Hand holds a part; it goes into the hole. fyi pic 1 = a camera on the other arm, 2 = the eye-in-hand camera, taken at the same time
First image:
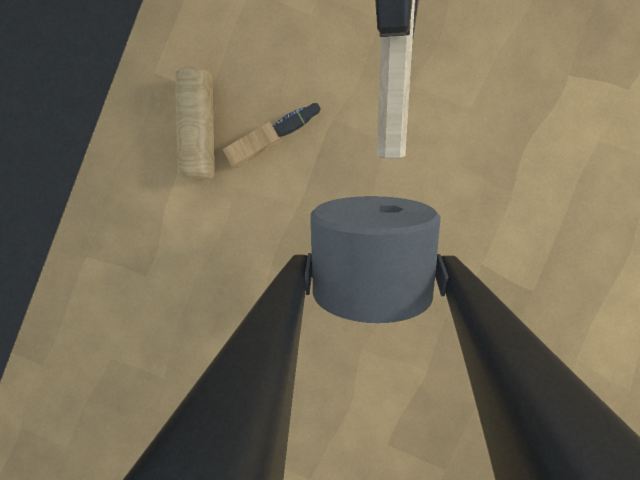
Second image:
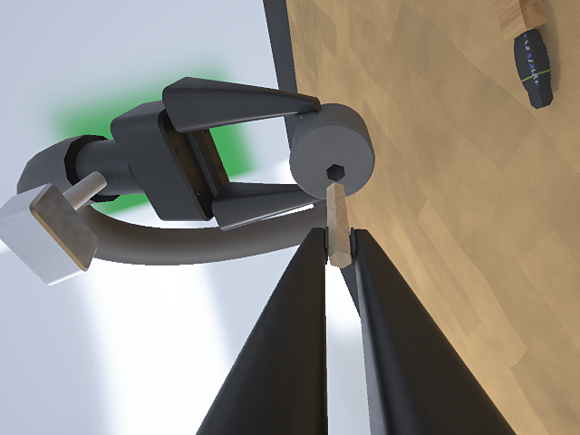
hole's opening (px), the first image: (388, 208)
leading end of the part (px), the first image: (390, 156)
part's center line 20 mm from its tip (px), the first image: (393, 102)
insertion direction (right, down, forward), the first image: [0.01, 0.94, 0.34]
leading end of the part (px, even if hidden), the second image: (335, 190)
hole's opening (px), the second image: (335, 172)
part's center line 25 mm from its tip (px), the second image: (337, 215)
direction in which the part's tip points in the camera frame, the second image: [0.06, -0.58, 0.81]
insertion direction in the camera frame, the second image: [0.06, -0.58, 0.82]
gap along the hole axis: 21.3 mm
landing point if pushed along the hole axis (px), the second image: (334, 172)
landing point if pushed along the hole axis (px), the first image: (388, 209)
